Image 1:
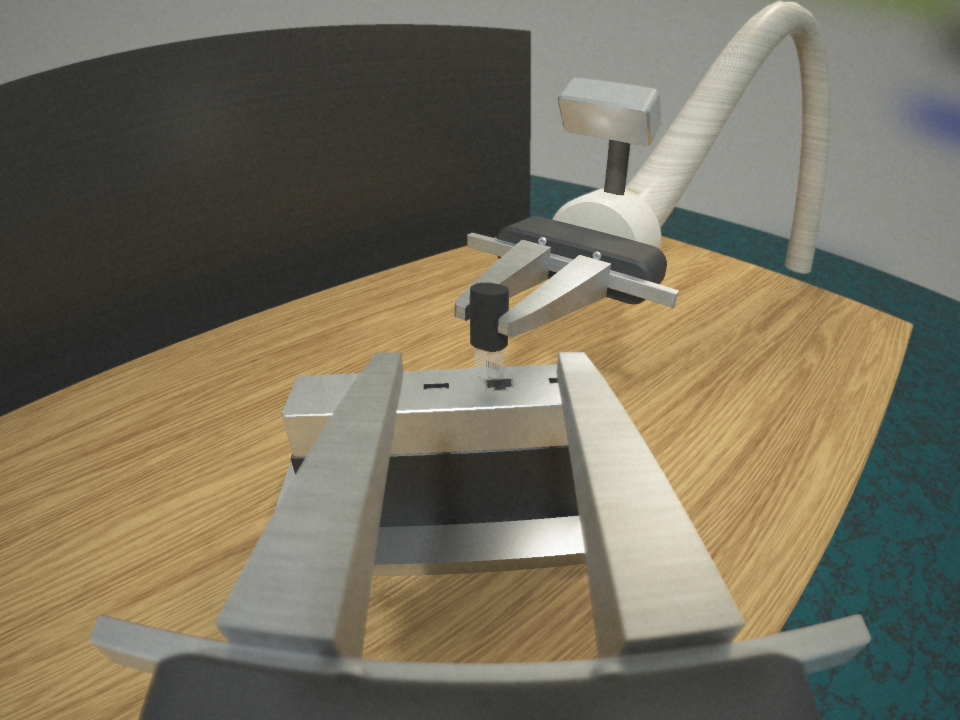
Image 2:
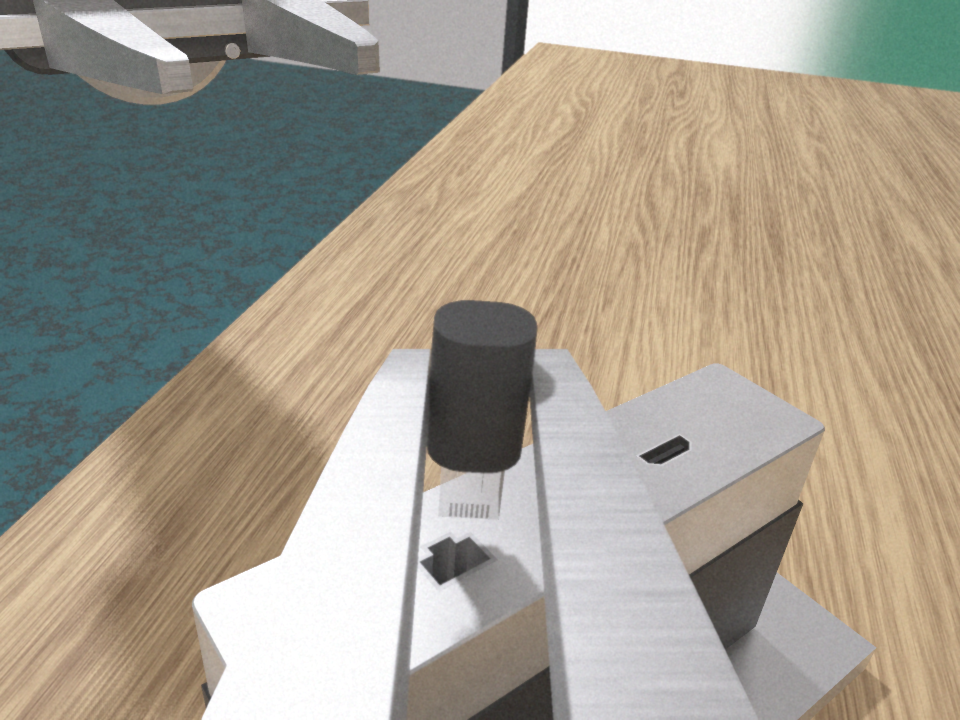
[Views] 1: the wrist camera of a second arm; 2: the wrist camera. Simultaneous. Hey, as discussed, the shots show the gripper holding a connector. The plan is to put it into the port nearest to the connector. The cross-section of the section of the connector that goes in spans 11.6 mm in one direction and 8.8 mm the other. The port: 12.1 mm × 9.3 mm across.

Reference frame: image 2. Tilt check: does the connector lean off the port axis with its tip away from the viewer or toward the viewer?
away

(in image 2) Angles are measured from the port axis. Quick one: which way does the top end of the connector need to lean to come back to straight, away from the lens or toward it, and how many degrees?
Away from the lens, 2°

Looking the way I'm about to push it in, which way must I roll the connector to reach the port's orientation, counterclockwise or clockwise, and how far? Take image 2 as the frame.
Counterclockwise, 37°.

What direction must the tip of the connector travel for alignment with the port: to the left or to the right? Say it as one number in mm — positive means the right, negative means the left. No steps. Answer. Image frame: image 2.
-1.8

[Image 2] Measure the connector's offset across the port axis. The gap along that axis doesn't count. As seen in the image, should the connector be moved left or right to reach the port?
Left

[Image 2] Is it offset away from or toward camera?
Away

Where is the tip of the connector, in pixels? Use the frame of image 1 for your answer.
(488, 372)

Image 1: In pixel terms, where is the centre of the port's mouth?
(499, 383)

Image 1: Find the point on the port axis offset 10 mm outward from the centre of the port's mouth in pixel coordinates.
(499, 365)

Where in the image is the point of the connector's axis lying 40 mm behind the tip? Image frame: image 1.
(489, 293)

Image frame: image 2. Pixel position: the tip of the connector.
(468, 506)

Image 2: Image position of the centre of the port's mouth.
(455, 560)

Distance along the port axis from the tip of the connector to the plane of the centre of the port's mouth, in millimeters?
8.6 mm

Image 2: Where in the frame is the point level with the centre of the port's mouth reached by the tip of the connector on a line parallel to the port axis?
(466, 538)

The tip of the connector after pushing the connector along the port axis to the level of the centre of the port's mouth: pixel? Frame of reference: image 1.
(489, 387)
